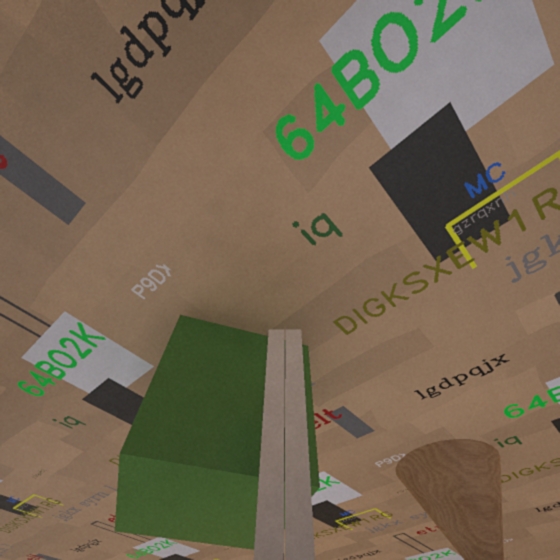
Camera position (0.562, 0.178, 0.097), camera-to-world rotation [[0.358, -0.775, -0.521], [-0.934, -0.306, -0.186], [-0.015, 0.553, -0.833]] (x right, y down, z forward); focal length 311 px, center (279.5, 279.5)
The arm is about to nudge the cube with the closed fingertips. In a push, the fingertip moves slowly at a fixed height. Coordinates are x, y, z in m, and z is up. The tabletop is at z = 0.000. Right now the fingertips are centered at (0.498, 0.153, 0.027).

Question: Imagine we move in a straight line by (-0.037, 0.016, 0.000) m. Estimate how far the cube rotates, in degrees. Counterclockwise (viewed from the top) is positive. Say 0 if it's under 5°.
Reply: 20

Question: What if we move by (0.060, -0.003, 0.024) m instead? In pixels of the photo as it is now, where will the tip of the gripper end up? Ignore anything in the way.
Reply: (454, 186)

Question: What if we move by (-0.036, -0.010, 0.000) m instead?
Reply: (274, 413)

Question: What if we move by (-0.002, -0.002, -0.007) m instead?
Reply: (288, 331)

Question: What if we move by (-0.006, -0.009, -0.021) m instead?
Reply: (299, 318)

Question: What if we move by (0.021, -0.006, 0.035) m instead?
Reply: (355, 410)

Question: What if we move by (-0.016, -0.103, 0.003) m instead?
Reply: (514, 445)
